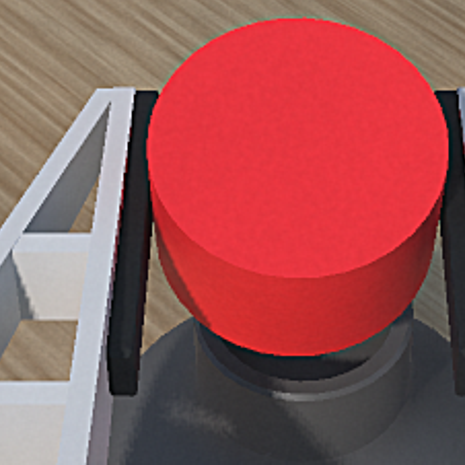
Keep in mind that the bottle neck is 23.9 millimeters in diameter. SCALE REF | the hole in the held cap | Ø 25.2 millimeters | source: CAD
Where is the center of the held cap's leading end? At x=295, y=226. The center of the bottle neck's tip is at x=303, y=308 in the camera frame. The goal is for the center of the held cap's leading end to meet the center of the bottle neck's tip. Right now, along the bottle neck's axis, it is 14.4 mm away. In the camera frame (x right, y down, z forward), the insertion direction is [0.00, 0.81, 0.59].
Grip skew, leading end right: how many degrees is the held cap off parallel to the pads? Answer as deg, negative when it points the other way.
-1
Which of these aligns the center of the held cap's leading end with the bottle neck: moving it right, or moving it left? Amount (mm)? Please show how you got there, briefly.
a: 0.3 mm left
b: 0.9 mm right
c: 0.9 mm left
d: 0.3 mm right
Leading end at x=295, y=226, bottle neck at x=303, y=308
Gap along the axis ≈ 14.4 mm
Pushed straight on, it lands at x=295, y=320
Its miss has a component of 8.2 px left
Scale that way ≈ 9.28 px/mm
Offset = 8.2 / 9.28 = 0.9 mm
So: b
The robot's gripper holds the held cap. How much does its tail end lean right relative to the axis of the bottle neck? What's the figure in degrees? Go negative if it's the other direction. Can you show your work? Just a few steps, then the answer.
Leading end at x=295, y=226
10 mm back along its center line: x=296, y=176
If it were straight, that would be at x=295, y=155
The difference has a component of 1.8 px right
At about 10.16 px/mm, that's 1.8 / 10.16 = 0.2 mm
Its tail end leans asin(0.2 / 10) = 1° that way, so its leading end points left
So: +1
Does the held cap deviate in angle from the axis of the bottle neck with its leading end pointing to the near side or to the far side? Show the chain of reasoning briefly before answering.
If it were straight, the held cap would be seen about 44° from end-on
It's seen about 29° from end-on
Its tail end leans 44 - 29 = 15° to the near side, so its leading end points to the far side
So: Far side
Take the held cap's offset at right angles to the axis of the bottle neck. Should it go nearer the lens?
No
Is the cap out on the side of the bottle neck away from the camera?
No
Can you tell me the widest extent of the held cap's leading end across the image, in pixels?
278
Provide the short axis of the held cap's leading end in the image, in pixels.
247
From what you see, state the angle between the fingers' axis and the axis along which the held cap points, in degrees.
75
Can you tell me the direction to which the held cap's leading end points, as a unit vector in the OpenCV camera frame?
[-0.02, 0.63, 0.78]
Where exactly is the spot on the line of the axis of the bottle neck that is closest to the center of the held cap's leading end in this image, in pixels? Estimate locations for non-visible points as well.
x=303, y=214
